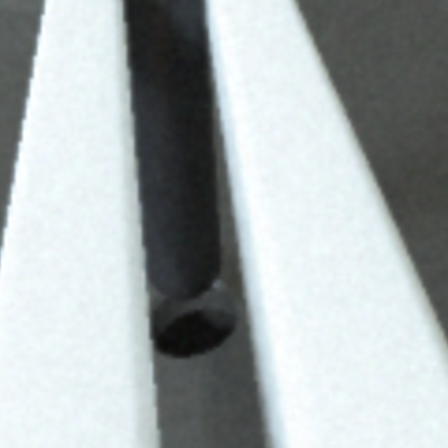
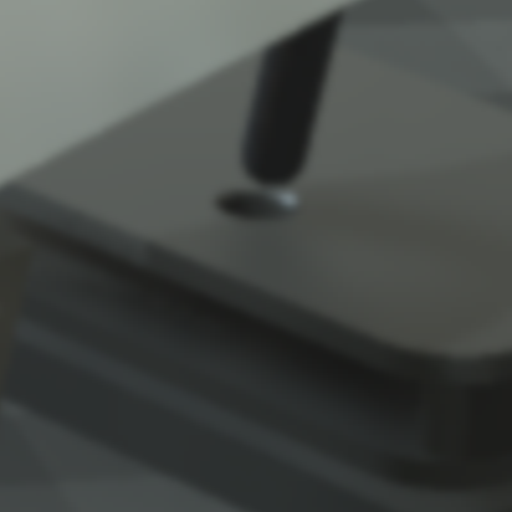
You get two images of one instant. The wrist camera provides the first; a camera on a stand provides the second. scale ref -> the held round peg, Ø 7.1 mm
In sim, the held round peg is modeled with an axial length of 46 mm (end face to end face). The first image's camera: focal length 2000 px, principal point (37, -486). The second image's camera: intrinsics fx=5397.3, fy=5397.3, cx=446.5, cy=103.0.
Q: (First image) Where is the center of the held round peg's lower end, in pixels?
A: (183, 288)
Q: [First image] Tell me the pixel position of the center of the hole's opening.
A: (191, 317)
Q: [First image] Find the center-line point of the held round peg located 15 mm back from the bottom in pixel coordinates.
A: (174, 150)
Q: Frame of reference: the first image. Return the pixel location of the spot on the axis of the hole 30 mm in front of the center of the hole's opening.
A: (102, 42)
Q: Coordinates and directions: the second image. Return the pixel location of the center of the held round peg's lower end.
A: (266, 183)
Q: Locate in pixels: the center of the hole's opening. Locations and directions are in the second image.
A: (257, 204)
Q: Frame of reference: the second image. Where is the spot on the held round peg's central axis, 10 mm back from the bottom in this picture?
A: (286, 99)
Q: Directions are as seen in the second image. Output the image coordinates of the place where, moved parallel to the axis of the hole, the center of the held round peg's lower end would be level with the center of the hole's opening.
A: (265, 201)
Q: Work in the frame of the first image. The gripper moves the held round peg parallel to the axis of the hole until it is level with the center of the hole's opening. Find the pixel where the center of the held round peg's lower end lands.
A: (189, 306)
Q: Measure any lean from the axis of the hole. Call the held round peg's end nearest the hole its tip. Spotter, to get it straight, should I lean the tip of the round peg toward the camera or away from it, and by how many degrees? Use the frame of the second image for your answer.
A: Toward the camera, 8°
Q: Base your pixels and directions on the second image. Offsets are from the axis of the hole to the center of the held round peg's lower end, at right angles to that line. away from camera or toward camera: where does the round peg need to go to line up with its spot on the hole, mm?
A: toward camera, 1.0 mm
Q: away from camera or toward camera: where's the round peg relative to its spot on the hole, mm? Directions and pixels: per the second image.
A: away from camera, 1.0 mm
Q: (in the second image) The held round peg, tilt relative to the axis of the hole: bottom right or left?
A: Left
